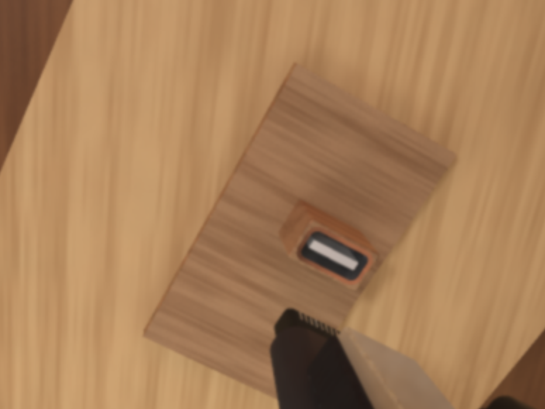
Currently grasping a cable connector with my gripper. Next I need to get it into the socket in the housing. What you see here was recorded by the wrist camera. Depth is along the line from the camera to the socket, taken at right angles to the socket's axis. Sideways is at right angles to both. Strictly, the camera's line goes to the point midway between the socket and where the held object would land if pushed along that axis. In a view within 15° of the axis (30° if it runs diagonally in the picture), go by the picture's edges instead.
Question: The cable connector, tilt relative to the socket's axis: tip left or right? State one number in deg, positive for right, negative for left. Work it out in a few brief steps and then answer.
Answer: Tip at (308, 331)
10 mm back along its center line: (315, 355)
If it were straight, that would be at (317, 351)
The difference has a component of 3.8 px left
At about 4.82 px/mm, that's 3.8 / 4.82 = 0.8 mm
Its rear end leans asin(0.8 / 10) = 5° that way, so its tip points right
=> +5
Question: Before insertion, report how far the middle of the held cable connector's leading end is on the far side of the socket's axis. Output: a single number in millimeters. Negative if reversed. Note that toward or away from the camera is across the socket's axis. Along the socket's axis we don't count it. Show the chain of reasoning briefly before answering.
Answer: Tip at (308, 331), socket at (334, 256)
Gap along the axis ≈ 15.6 mm
Pushed straight in, it lands at (297, 304)
Its miss has a component of 25.5 px to the far side
Scale that way ≈ 3.84 px/mm
Offset = 25.5 / 3.84 = 6.6 mm
=> +6.6
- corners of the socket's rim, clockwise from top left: (314, 228), (371, 258), (353, 283), (298, 254)
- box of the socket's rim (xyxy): [298, 228, 371, 283]
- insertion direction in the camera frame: [0.02, -0.43, 0.90]
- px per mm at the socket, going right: 4.4
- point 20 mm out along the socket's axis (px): (354, 287)
